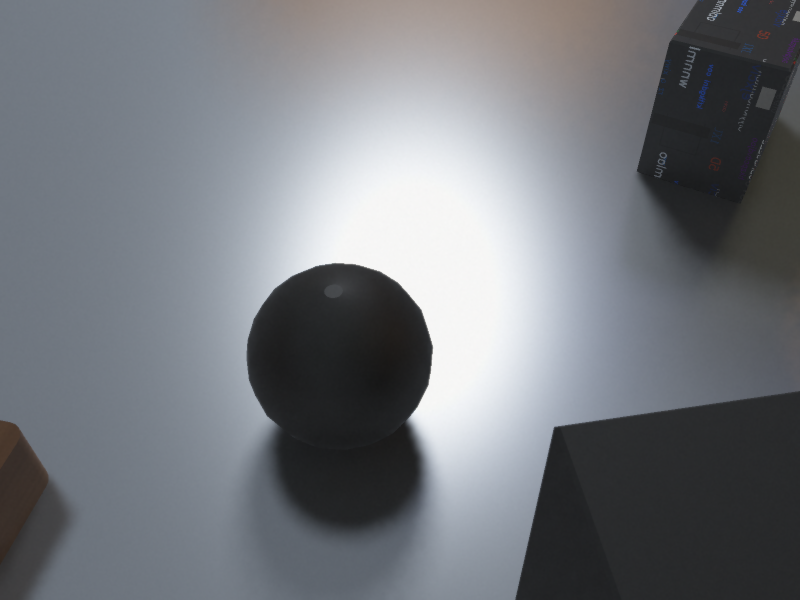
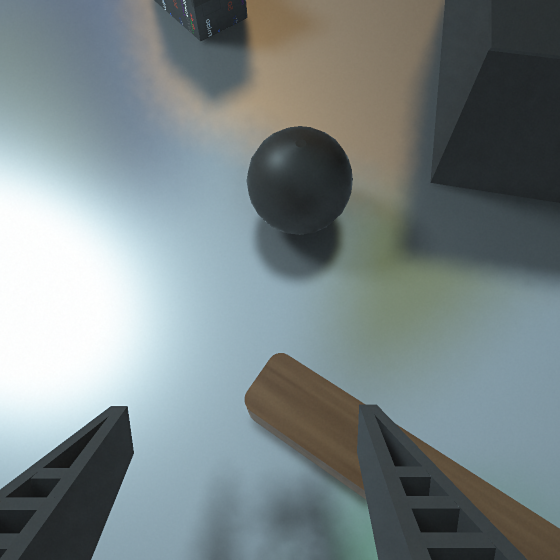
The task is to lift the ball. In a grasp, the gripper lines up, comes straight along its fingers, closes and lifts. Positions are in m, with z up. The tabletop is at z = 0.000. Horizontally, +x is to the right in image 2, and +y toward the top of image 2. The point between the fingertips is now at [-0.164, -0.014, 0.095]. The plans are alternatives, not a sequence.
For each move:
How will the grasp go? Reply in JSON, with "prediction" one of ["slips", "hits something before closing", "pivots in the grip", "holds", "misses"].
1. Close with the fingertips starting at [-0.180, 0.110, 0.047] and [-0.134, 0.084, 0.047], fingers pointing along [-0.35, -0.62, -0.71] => {"prediction": "slips"}
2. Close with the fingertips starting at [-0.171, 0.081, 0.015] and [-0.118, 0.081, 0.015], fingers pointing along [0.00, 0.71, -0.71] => {"prediction": "misses"}
